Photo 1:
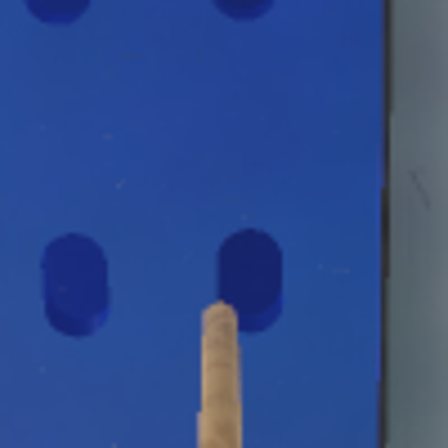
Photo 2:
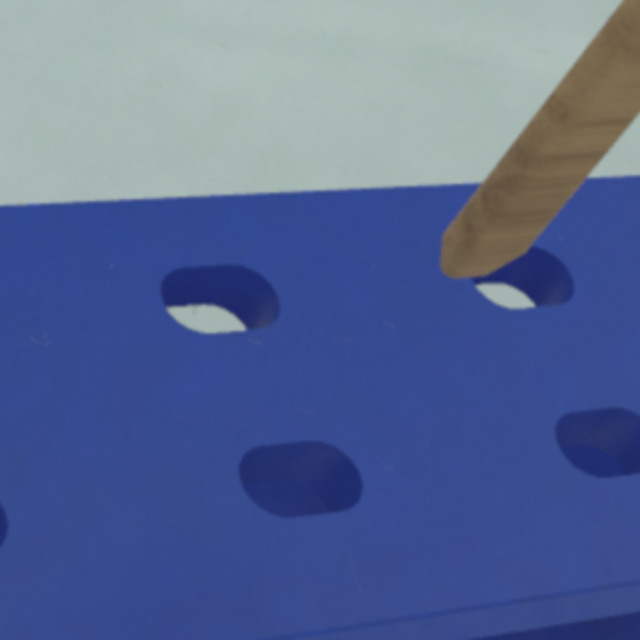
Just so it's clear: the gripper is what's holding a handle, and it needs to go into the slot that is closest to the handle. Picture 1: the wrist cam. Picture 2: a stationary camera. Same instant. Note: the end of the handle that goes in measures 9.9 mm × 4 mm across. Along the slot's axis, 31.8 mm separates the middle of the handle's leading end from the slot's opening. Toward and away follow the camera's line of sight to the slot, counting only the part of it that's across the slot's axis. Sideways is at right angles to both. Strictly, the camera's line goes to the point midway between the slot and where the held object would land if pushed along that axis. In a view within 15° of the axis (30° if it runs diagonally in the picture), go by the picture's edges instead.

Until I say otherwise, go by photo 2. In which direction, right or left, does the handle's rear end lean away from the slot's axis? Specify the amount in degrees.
0°

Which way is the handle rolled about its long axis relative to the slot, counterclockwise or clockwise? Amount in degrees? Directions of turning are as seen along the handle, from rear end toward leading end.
3° counterclockwise

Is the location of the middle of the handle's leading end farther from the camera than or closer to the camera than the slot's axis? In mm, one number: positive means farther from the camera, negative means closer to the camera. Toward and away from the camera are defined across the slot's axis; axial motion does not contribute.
6
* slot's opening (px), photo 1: (250, 281)
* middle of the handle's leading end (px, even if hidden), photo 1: (221, 330)
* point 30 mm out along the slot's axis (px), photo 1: (253, 360)
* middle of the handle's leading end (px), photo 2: (465, 267)
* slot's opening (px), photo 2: (301, 478)
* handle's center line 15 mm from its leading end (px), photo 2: (544, 168)
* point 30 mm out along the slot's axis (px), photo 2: (434, 312)
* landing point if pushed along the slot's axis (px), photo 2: (323, 445)
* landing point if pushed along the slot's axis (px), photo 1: (221, 250)
